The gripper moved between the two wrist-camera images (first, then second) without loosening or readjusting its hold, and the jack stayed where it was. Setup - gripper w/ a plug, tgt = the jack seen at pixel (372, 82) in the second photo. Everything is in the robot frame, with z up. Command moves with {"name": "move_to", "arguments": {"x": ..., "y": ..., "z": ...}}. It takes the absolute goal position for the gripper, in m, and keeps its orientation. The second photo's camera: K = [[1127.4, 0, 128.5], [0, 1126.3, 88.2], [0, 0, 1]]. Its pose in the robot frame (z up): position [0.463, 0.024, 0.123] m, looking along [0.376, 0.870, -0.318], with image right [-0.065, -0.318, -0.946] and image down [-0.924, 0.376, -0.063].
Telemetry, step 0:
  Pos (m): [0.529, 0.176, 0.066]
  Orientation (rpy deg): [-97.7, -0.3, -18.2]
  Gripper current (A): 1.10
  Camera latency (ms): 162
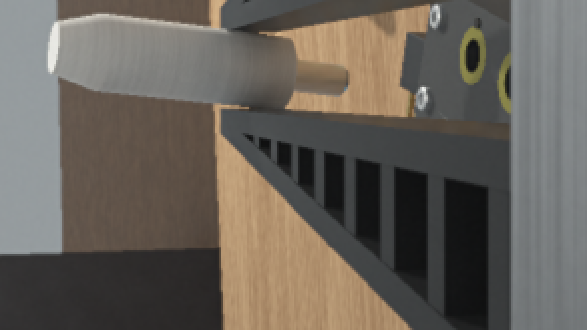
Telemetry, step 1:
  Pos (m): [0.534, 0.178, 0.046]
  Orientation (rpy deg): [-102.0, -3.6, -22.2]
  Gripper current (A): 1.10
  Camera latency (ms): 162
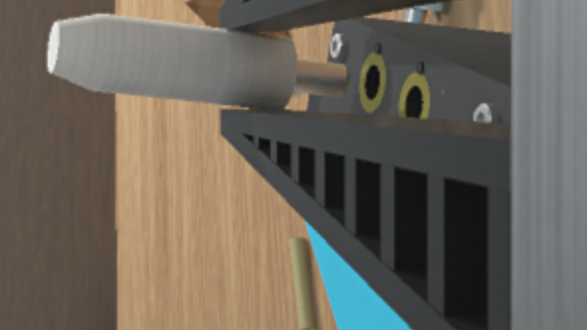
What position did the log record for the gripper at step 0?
[0.529, 0.176, 0.066]
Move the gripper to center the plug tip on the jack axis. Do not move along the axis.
{"name": "move_to", "arguments": {"x": 0.536, "y": 0.181, "z": 0.046}}
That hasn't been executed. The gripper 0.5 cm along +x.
{"name": "move_to", "arguments": {"x": 0.539, "y": 0.178, "z": 0.046}}
